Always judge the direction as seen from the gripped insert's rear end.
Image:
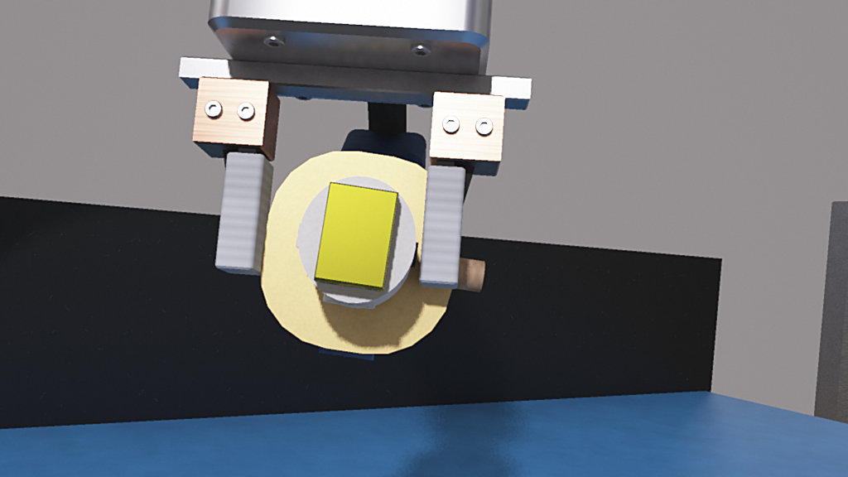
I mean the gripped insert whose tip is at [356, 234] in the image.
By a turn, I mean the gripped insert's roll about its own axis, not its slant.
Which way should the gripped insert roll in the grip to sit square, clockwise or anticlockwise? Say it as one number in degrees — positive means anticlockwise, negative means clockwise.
-4
